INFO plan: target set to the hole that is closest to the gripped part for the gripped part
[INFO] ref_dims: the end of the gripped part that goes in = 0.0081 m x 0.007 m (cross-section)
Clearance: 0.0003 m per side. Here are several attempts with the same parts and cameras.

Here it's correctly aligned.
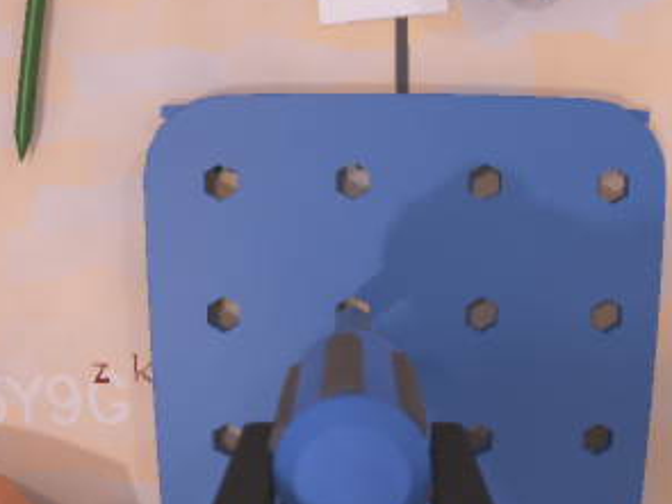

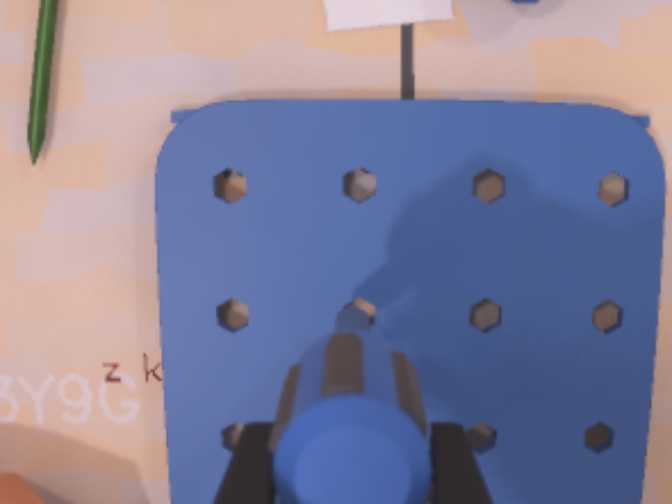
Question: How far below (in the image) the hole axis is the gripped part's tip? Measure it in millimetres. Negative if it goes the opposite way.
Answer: -1.2

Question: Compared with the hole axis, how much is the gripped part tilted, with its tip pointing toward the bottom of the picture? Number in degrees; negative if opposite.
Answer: 0

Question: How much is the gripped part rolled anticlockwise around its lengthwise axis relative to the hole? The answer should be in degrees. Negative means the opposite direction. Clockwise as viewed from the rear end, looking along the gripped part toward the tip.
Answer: 0
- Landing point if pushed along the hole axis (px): (352, 310)
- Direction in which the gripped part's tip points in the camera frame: [0.00, -0.29, 0.96]

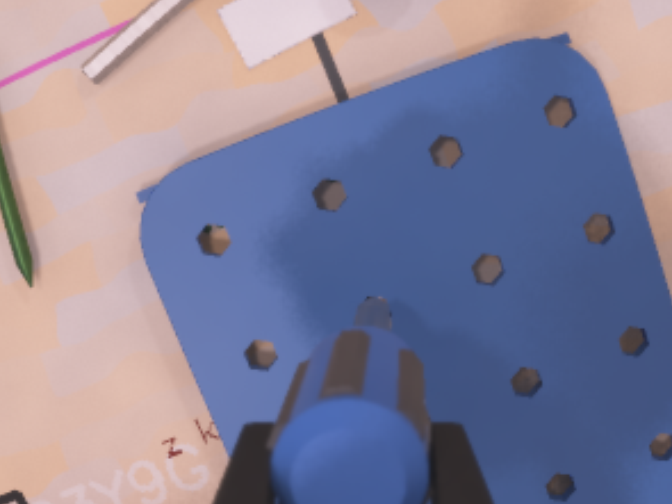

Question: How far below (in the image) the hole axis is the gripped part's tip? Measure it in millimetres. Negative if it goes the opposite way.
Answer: -4.1

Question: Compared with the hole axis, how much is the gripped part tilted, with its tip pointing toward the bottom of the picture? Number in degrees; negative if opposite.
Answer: -2

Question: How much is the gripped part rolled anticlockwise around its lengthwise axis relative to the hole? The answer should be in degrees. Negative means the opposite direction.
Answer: -20
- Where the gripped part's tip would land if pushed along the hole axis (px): (368, 296)
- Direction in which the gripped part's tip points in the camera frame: [0.06, -0.31, 0.95]

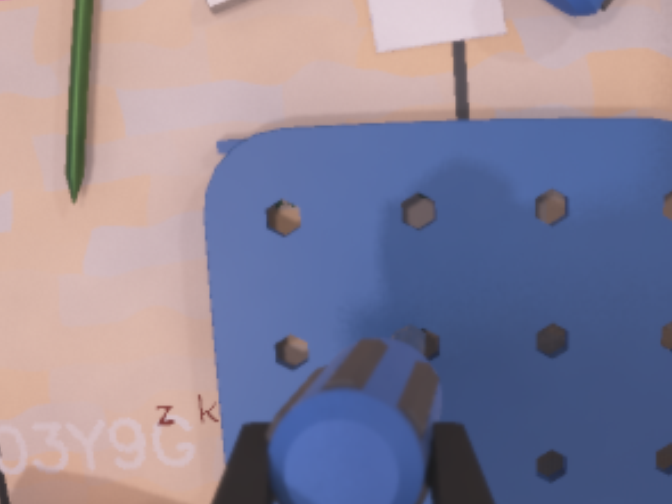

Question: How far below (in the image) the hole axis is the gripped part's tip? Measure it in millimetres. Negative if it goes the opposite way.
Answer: -2.0

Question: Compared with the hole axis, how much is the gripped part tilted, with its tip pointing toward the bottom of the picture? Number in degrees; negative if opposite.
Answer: 3

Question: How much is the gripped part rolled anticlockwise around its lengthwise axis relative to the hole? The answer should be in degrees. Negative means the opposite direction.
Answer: -5
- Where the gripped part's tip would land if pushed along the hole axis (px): (409, 338)
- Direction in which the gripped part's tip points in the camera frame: [0.15, -0.23, 0.96]

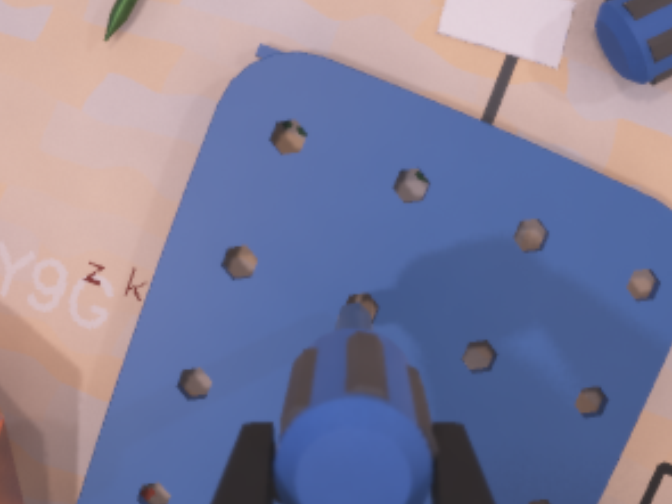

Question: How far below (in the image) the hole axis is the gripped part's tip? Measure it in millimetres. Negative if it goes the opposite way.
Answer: 0.7

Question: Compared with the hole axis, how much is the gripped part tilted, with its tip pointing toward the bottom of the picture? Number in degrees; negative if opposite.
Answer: -3

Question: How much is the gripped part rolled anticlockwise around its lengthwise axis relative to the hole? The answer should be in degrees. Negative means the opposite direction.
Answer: 4
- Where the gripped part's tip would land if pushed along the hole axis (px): (353, 313)
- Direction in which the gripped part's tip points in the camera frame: [0.00, -0.29, 0.96]

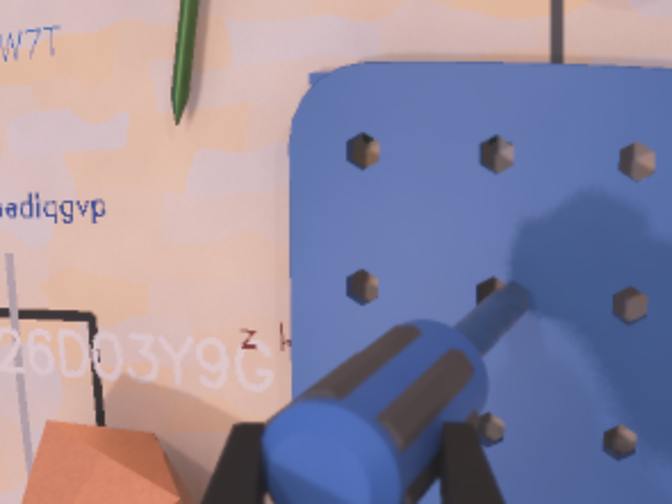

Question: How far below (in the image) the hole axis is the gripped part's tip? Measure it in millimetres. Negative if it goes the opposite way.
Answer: 0.0

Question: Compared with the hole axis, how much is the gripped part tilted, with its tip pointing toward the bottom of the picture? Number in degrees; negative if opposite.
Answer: -5

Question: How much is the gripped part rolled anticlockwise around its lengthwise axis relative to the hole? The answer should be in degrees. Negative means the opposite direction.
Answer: 0
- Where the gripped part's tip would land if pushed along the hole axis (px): (514, 297)
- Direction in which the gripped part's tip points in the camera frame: [0.41, -0.34, 0.85]

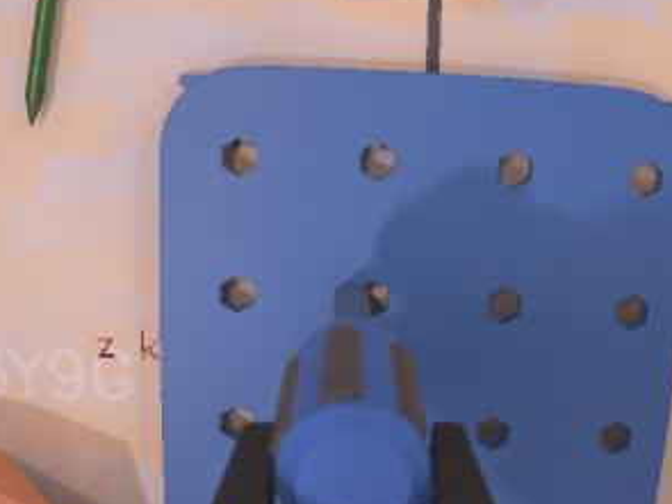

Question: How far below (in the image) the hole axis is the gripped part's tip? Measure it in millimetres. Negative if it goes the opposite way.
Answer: -0.7

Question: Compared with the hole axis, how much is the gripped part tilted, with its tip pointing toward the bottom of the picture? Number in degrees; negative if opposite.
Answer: -2

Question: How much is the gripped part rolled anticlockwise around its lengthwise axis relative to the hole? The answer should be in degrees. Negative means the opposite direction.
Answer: 4
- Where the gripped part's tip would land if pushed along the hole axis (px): (351, 296)
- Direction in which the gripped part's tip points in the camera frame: [0.00, -0.35, 0.94]

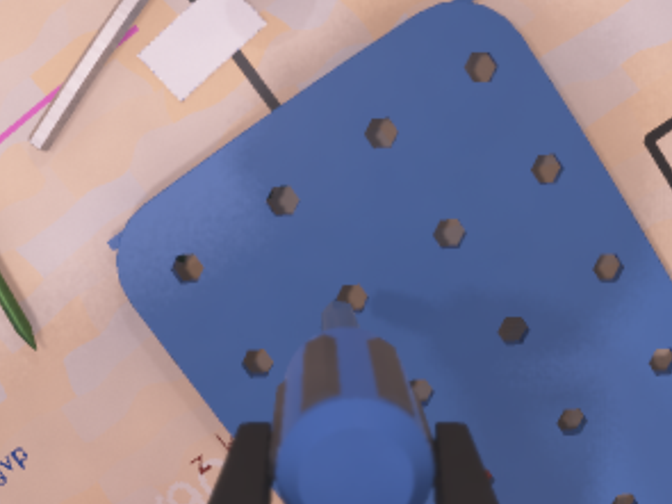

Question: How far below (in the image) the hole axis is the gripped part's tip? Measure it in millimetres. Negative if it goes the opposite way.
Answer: -3.3

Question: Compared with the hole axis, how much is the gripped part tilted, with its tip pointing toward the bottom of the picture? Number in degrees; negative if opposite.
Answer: 0

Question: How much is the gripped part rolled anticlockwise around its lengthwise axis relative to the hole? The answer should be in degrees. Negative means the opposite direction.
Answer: -16
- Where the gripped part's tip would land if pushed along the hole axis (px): (338, 287)
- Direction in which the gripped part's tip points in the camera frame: [-0.04, -0.30, 0.95]
